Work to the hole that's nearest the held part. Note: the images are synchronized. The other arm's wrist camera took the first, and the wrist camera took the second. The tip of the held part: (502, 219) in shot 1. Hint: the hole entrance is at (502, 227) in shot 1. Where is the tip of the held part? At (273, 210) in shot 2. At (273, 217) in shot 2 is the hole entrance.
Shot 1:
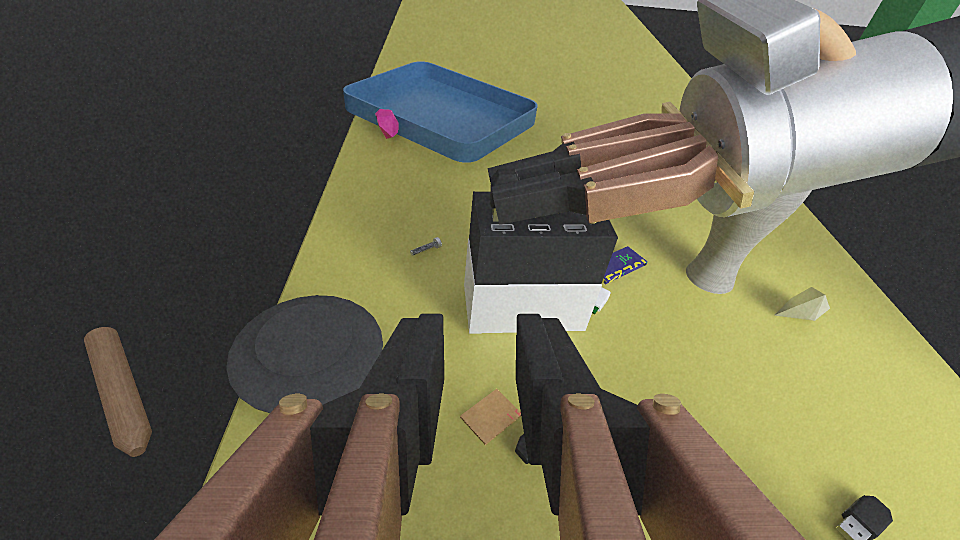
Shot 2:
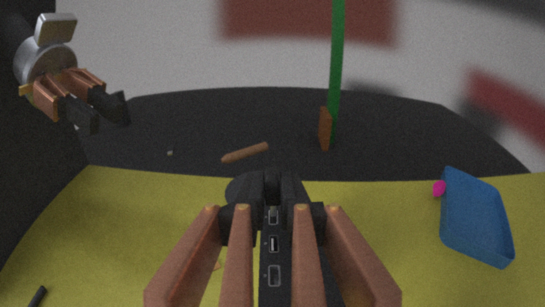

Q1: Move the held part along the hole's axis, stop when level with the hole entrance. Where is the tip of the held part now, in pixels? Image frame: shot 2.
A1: (274, 216)
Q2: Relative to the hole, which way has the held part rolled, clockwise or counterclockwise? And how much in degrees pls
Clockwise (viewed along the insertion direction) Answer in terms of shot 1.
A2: clockwise, 1°
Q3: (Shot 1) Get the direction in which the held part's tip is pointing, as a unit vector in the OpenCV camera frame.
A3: [-0.05, 0.70, 0.71]
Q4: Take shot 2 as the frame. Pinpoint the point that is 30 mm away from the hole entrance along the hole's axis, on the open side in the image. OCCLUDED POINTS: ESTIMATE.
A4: (272, 186)
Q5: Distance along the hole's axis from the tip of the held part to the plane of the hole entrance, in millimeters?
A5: 6.0 mm
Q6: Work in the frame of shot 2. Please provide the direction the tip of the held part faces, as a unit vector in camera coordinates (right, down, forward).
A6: [0.05, 0.88, 0.48]
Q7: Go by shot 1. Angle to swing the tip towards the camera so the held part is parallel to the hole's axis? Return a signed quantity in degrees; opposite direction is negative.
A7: +3
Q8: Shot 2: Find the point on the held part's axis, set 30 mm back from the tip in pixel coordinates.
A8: (271, 177)
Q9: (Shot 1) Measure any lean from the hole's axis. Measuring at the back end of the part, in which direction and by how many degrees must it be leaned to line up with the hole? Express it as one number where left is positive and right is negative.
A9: -2°
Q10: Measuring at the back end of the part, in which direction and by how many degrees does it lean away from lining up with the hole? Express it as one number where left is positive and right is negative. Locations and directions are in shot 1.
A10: +2°
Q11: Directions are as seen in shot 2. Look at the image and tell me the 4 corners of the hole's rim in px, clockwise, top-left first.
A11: (269, 210), (276, 210), (276, 223), (269, 223)
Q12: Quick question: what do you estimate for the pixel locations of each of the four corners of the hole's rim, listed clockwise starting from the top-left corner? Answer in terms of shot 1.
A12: (492, 225), (511, 225), (513, 230), (493, 229)
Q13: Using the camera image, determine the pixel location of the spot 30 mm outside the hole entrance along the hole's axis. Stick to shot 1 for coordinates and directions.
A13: (508, 186)
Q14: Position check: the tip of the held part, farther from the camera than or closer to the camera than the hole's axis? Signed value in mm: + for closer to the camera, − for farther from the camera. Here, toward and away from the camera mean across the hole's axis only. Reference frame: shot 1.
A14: -0.3
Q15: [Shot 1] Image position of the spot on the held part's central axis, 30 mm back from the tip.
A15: (506, 178)
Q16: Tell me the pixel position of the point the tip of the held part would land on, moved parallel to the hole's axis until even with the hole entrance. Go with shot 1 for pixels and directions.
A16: (500, 226)
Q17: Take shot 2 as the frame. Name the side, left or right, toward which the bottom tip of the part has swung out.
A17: right
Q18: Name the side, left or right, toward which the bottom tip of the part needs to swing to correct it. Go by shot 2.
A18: left
